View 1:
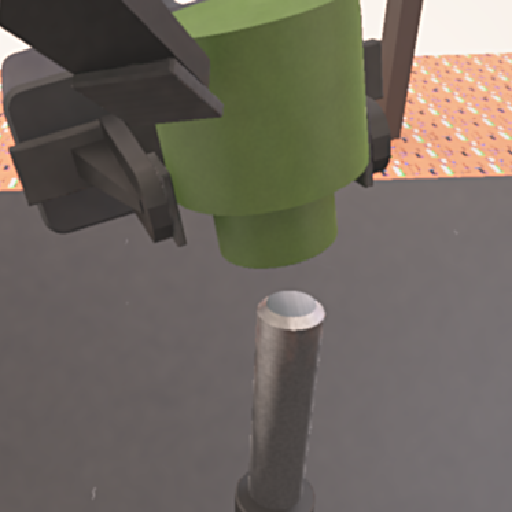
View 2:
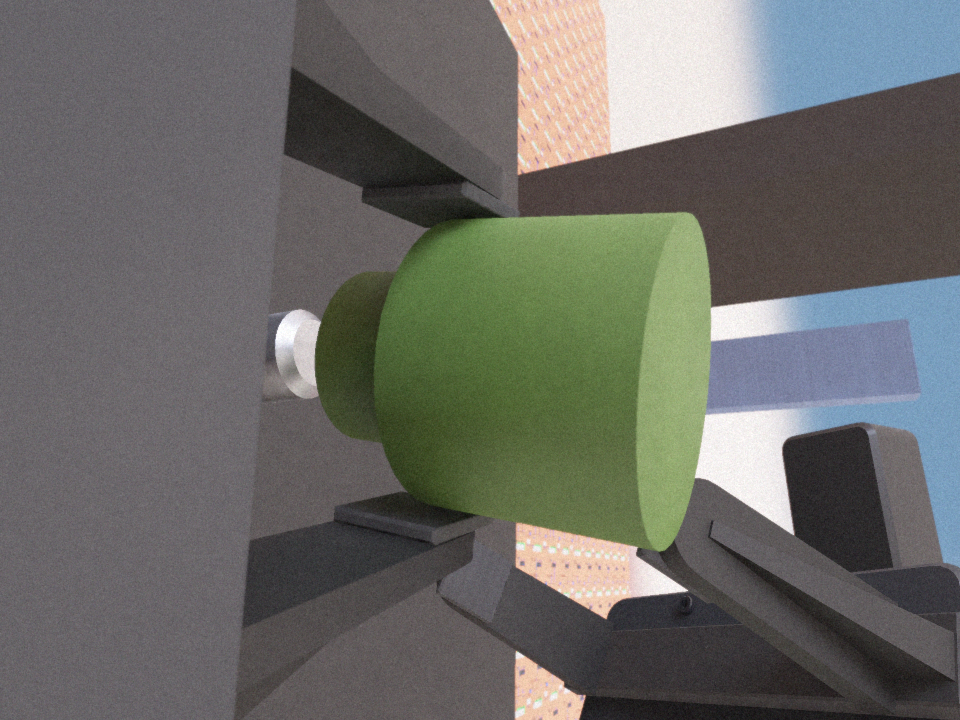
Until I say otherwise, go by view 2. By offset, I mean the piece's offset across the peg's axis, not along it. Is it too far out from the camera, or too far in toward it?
Too far in toward the camera, 5.2 mm.
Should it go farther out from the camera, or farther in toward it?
Farther out from the camera, 5.2 mm.
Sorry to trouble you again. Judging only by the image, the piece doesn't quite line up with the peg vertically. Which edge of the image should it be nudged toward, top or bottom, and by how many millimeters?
Top, 1.7 mm
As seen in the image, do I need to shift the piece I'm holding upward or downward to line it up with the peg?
upward
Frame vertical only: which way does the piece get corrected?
Toward the top
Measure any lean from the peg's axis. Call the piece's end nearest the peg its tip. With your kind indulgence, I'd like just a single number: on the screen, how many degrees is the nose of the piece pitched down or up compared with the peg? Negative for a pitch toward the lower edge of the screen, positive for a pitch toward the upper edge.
+10°
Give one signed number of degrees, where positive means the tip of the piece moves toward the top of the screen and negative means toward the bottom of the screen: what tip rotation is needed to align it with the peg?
-10
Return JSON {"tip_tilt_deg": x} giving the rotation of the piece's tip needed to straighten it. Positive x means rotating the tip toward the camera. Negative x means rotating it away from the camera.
{"tip_tilt_deg": 5}
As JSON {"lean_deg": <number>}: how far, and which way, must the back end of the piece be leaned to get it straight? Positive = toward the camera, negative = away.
{"lean_deg": -5}
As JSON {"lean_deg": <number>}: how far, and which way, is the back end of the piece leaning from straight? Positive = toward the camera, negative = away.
{"lean_deg": 5}
